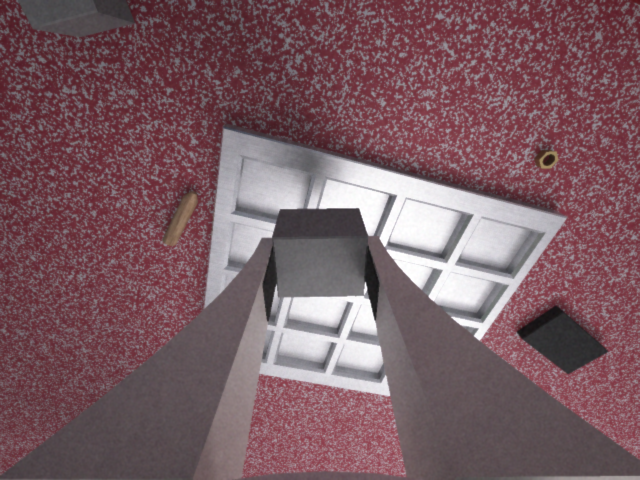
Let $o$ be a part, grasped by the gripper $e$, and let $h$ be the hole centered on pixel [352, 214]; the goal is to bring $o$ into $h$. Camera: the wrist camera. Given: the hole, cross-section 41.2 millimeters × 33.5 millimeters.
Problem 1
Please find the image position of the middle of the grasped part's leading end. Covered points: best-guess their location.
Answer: (320,235)
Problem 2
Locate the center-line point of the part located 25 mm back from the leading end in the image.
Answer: (320,263)
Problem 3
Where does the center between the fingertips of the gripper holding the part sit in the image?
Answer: (320,251)
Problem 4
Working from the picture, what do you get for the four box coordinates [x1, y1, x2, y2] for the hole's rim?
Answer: [313, 180, 393, 244]
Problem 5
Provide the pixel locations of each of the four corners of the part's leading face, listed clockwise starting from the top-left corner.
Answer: (281,209), (357,208), (355,259), (285,260)
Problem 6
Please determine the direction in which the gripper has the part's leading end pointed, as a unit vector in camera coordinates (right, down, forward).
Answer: [0.00, -0.47, 0.88]
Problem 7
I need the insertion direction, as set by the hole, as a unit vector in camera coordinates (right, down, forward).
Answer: [0.00, -0.47, 0.88]
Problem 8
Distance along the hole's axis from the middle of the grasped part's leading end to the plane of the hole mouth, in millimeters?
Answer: 38 mm
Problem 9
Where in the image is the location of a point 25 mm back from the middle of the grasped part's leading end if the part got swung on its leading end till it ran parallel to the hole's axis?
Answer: (320,263)
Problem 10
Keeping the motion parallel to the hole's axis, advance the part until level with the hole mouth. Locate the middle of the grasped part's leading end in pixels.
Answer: (319,206)
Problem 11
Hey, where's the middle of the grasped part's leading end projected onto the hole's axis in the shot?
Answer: (359,243)
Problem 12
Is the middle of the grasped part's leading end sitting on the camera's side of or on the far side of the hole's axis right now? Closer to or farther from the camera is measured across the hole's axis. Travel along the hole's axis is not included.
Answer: Camera's side
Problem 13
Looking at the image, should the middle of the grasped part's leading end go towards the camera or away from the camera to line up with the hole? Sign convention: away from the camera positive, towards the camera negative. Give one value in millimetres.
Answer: 8
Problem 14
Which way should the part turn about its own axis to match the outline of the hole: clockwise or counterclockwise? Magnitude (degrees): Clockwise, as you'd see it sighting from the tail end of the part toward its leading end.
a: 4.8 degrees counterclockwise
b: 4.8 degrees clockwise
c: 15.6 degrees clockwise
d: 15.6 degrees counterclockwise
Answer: c
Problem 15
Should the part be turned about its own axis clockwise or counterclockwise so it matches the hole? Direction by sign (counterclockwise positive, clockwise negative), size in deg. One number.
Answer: -15.6
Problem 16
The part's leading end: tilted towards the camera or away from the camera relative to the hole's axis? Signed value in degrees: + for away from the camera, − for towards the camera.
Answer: 0.0
